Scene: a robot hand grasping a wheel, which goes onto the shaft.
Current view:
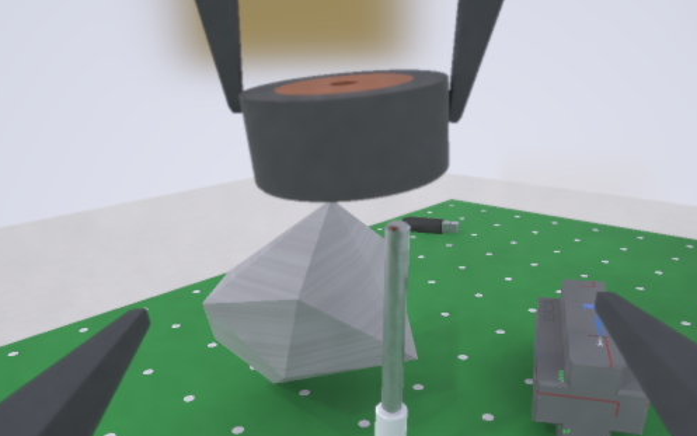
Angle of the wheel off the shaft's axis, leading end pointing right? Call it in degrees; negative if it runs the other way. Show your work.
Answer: Leading end at (352, 173)
20 mm back along its center line: (344, 86)
If it were straight, that would be at (351, 86)
The difference has a component of 7.5 px left
At about 4.31 px/mm, that's 7.5 / 4.31 = 1.7 mm
Its back end leans asin(1.7 / 20) = 5° that way, so its leading end points right
So: +5

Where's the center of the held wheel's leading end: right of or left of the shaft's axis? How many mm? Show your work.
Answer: Leading end at (352, 173), shaft at (397, 223)
Gap along the axis ≈ 12.0 mm
Pushed straight on, it lands at (352, 218)
Its miss has a component of 45.1 px left
Scale that way ≈ 3.86 px/mm
Offset = 45.1 / 3.86 = 11.7 mm
So: left, 11.7 mm

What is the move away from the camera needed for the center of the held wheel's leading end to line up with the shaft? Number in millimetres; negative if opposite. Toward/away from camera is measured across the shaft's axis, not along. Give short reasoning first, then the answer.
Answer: Leading end at (352, 173), shaft at (397, 223)
Gap along the axis ≈ 12.0 mm
Pushed straight on, it lands at (352, 218)
Its miss has a component of 4.0 px away from the camera
Scale that way ≈ 1.32 px/mm
Offset = 4.0 / 1.32 = 3.0 mm
So: -3.0
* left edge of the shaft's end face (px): (389, 223)
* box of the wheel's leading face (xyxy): [256, 150, 448, 203]
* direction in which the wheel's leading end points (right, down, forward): [0.08, 0.86, 0.50]
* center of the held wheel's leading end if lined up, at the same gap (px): (399, 176)
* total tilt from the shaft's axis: 5°
